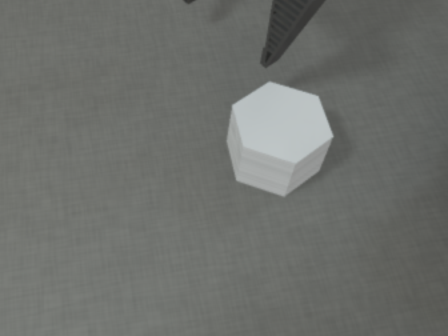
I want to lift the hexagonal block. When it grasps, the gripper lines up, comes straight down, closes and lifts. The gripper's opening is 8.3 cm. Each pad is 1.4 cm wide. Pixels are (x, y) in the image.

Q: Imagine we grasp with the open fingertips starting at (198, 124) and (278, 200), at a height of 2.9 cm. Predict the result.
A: It slips out as the fingers close.
